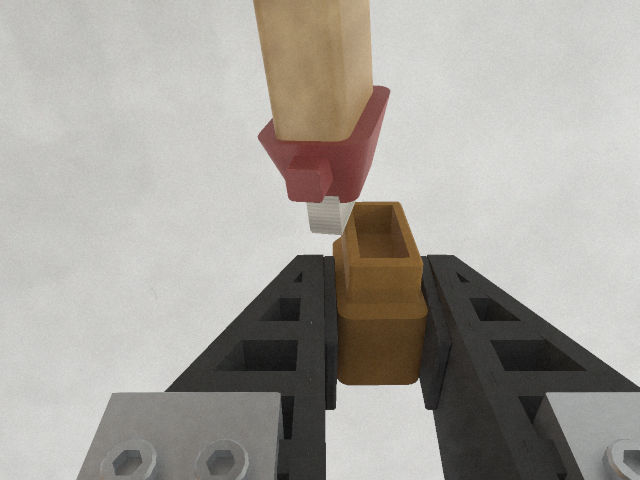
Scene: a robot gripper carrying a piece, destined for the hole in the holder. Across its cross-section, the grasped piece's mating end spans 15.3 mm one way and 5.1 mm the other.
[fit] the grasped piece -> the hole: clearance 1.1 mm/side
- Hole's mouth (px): [378, 228]
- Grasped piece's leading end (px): [338, 209]
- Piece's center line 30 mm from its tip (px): [319, 18]
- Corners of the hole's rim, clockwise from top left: [351, 205], [392, 204], [410, 257], [360, 258]
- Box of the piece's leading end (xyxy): [312, 186, 360, 235]
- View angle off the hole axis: 61°
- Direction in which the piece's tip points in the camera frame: [0.10, 0.82, 0.57]
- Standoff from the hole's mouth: 1.2 mm
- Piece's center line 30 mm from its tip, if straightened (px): [341, 13]
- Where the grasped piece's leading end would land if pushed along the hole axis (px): [337, 215]
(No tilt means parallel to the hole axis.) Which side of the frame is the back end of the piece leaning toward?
Left
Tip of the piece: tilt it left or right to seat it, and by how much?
Left by 5°
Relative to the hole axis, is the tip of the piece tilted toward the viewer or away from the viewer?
Away
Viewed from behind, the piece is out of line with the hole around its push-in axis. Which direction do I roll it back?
Counterclockwise
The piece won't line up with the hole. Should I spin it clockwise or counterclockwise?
Spin it 17° counterclockwise.
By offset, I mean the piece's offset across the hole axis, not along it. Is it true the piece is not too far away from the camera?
No
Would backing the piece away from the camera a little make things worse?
Yes
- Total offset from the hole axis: 7.9 mm
